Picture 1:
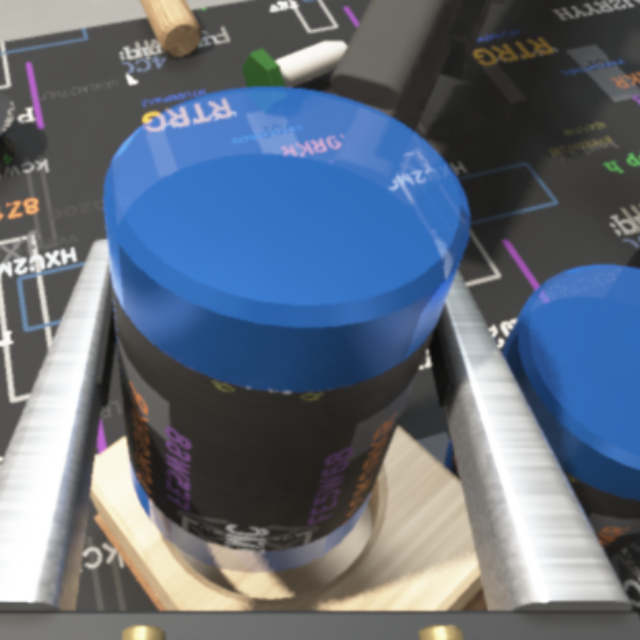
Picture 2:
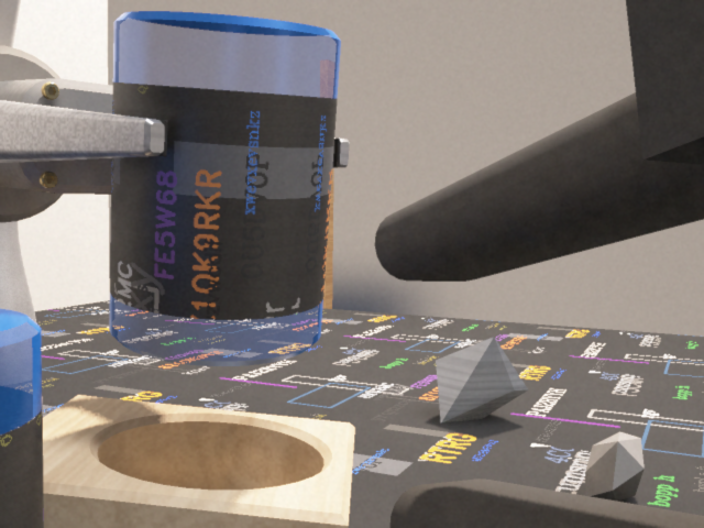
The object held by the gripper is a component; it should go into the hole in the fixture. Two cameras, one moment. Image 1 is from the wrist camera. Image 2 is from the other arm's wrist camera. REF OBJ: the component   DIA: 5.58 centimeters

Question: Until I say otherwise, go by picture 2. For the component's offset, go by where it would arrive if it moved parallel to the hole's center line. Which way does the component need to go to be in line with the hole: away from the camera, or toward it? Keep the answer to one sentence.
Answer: It needs to go toward the camera.

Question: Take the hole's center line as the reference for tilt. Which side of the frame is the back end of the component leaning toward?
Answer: Left

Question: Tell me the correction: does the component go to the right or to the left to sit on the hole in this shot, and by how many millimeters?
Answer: To the right, 1.7 millimeters

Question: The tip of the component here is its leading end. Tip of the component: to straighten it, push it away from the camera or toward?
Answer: Toward

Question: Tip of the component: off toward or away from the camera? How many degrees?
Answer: Away, 7°

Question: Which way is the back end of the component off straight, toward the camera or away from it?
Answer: Toward the camera, by 7°.
